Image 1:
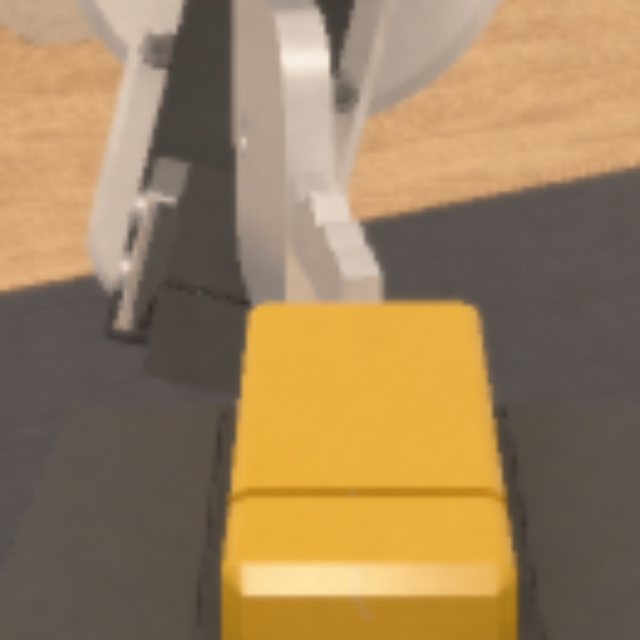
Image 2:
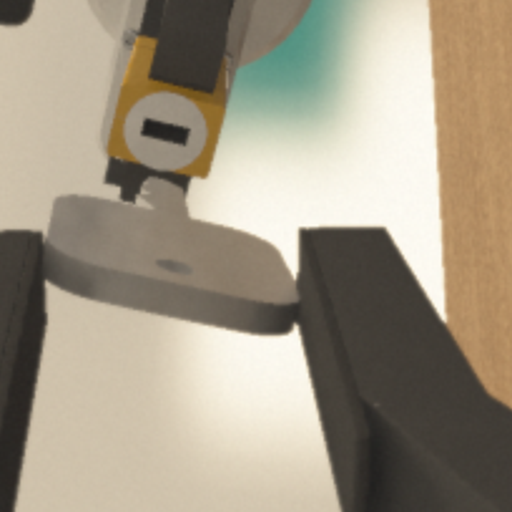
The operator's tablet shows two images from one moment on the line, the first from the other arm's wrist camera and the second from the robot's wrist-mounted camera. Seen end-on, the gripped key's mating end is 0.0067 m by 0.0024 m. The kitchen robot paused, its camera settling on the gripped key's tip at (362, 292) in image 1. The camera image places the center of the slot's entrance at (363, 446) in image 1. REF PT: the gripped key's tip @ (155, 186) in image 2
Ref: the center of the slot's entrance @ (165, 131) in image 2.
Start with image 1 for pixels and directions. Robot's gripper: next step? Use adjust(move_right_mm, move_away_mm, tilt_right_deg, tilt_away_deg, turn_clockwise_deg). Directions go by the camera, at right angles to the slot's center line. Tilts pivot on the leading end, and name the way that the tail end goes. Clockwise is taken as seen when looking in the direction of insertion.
adjust(-0.1, 0.1, 11, -4, 0)
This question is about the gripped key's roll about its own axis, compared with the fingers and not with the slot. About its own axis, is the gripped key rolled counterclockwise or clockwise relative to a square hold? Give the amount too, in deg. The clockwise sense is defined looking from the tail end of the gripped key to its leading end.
14 degrees clockwise
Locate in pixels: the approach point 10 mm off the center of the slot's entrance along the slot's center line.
(361, 368)
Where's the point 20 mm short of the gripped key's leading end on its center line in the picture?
(308, 203)
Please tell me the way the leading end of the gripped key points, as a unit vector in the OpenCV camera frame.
[0.18, 0.19, -0.96]
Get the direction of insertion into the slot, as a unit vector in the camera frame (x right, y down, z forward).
[0.00, 0.26, -0.97]
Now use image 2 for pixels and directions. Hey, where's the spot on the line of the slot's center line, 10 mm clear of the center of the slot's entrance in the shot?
(161, 155)
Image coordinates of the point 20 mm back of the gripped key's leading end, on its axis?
(162, 226)
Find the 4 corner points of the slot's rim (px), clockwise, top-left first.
(144, 117), (190, 128), (186, 146), (140, 134)
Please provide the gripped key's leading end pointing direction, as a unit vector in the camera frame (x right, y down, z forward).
[-0.02, -0.13, 0.99]
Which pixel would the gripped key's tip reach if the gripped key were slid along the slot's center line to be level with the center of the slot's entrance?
(164, 132)
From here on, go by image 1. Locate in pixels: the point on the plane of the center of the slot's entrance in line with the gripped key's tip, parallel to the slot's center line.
(365, 445)
